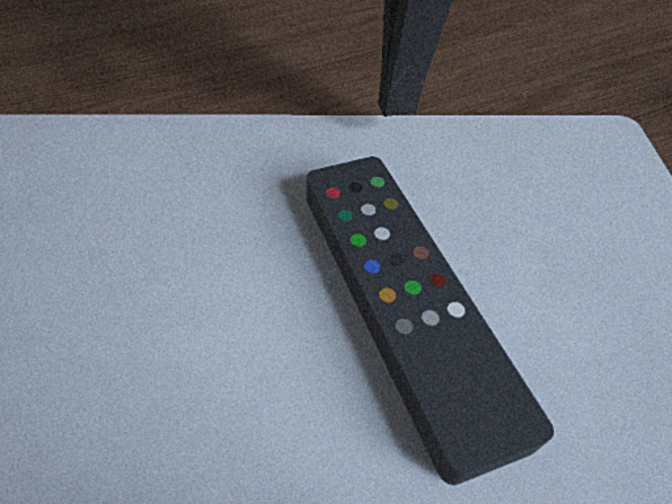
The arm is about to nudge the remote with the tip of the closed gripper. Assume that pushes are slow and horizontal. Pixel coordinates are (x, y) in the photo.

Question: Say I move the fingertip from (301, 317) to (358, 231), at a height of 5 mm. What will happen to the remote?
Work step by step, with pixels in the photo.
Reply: In the photo, it goes mostly up.
The center of mass is at (405, 291). Projected to the push's height, it's at (404, 295).
The push's line passes left of the center of mass.
Pushing up, left of the center of mass, turns it clockwise.
Answer: It slides, and turns clockwise by about 15° (seen from above).
